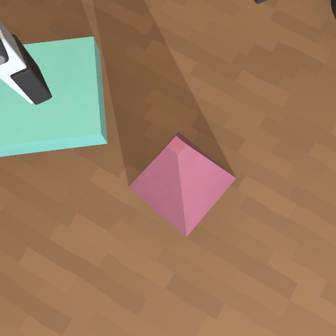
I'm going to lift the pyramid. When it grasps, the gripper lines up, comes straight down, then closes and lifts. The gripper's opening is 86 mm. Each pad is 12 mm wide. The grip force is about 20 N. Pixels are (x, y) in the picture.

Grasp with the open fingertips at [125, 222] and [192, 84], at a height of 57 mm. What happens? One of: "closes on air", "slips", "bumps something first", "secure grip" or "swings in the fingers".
secure grip
